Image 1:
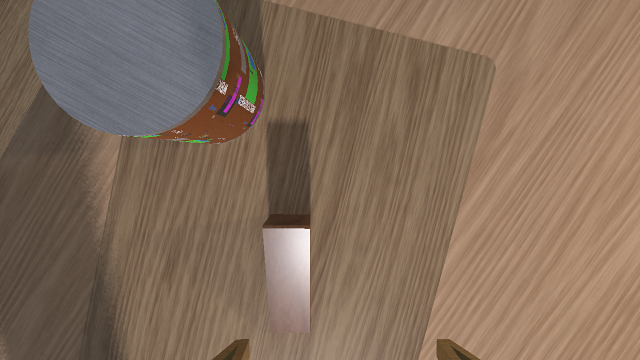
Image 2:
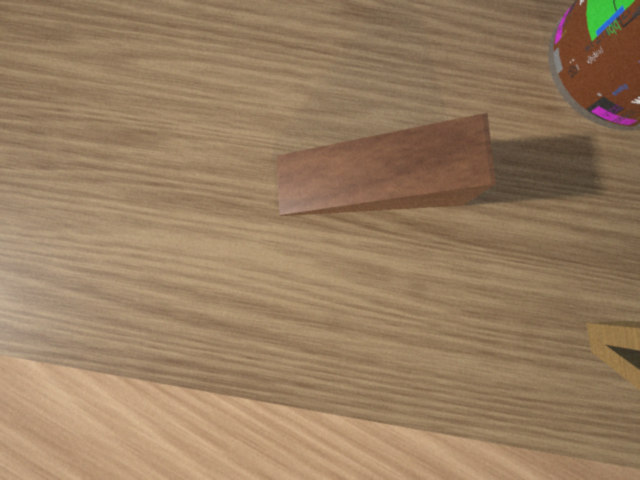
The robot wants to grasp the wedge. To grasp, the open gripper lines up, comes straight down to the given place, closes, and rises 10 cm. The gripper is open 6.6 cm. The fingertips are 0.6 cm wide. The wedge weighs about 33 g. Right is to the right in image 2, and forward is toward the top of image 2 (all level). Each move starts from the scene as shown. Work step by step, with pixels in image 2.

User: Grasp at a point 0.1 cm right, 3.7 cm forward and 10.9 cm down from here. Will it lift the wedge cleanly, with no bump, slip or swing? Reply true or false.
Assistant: Open fingertips: (417, 75) and (430, 220)
Their height above the table: 2.1 cm
Way in: clear.
The fingers overlap it by 1.1 cm from their tips.
Width at the pads: 2.8 cm
Once gripped, the pads press on it head-on.
Weight: about 33 g
Center of mass: (400, 171), 1.0 cm horizontally from the middle of where it's gripped
The pads can hold that.
Answer: true

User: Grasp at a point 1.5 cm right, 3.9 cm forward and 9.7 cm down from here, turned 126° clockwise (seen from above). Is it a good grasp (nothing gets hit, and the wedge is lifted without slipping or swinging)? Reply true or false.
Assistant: Open fingertips: (396, 90) and (536, 172)
Their height above the table: 3.3 cm
Way in: clear.
The fingers overlap it by 0.6 cm from their tips.
They meet a corner or a slope.
That's too steep for friction to hold.
Answer: false

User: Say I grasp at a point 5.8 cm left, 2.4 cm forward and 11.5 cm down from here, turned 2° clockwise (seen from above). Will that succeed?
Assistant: Open fingertips: (288, 109) and (291, 253)
Their height above the table: 1.5 cm
Way in: clear.
Between the pads: nothing. They close 0.8 cm short of it.
Answer: No.
